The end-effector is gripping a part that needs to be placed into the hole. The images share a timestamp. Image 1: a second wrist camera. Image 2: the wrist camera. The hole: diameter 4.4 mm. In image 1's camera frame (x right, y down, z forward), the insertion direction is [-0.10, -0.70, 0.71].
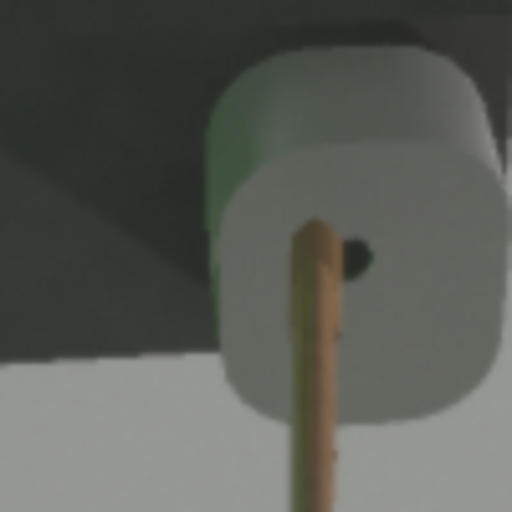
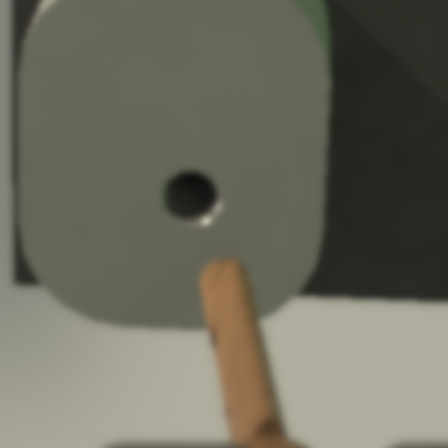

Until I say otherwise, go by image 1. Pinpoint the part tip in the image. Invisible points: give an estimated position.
[315, 228]
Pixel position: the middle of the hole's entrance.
[345, 259]
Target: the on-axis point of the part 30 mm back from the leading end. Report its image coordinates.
[311, 489]
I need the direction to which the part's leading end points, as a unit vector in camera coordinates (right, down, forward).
[0.01, -0.71, 0.70]
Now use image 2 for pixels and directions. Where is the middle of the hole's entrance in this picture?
[191, 197]
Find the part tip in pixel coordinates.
[223, 273]
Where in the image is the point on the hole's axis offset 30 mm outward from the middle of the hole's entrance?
[166, 347]
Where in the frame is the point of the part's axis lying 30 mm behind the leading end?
[257, 434]
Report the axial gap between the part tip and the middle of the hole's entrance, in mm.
3 mm
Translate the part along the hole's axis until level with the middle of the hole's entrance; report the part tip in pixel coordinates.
[224, 261]
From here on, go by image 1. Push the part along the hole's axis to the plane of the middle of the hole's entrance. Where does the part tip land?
[312, 208]
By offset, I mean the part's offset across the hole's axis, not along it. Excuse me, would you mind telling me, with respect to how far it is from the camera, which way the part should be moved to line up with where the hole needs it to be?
Farther from the camera
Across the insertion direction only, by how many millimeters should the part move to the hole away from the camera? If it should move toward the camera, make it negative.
+6 mm
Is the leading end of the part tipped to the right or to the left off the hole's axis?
Right
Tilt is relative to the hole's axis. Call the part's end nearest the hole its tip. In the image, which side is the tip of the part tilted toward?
Right
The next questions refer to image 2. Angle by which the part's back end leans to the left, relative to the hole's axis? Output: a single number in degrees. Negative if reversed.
-6.5
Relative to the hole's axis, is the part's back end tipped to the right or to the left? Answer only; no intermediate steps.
Right
